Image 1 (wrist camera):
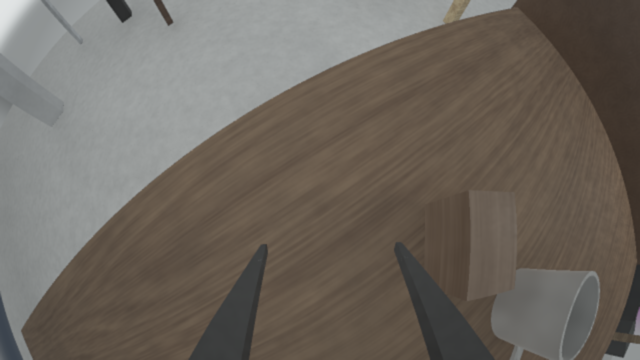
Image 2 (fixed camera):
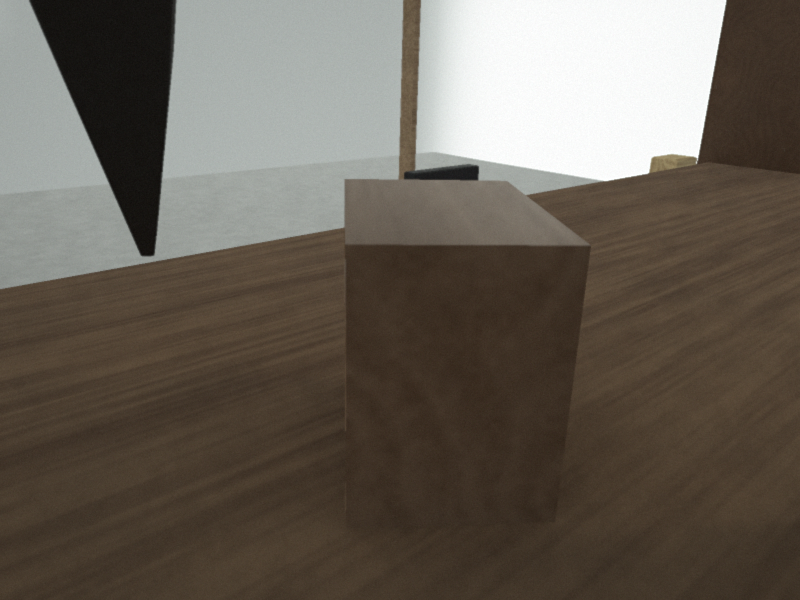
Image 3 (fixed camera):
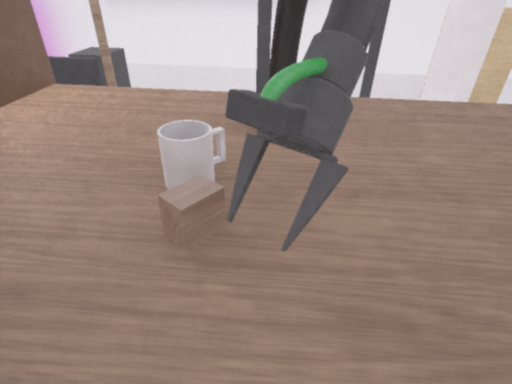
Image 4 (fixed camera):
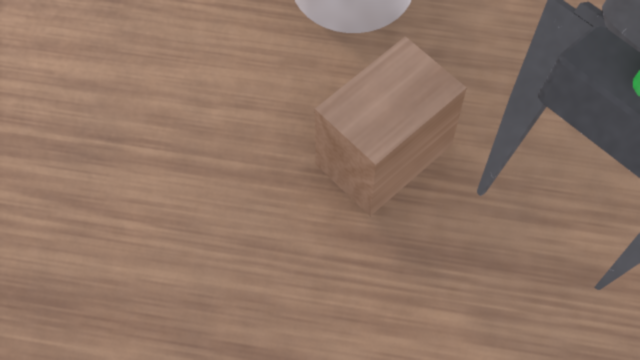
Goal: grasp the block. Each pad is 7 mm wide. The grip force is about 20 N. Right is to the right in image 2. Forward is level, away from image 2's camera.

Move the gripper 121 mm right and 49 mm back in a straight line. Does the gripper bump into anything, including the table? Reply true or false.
true
